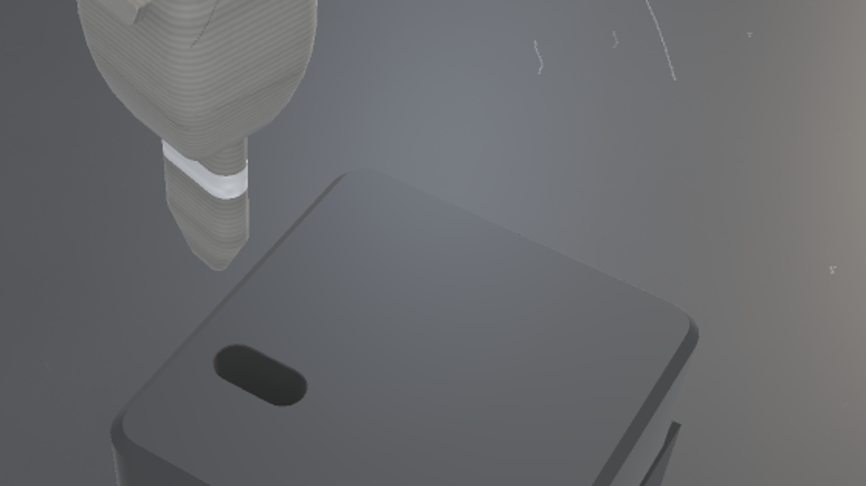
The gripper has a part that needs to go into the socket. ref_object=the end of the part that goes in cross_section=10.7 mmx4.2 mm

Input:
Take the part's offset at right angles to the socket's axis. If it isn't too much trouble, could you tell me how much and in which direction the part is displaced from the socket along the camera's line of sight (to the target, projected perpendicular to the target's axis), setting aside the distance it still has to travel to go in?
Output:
4 mm toward the camera

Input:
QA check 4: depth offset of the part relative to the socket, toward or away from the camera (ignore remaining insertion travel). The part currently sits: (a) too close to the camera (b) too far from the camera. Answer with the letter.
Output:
a

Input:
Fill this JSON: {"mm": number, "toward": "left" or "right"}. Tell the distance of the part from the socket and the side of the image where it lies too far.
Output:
{"mm": 5, "toward": "left"}

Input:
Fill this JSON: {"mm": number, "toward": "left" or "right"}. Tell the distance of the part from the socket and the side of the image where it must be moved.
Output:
{"mm": 5, "toward": "right"}

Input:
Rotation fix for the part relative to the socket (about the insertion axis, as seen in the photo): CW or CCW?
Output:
CCW
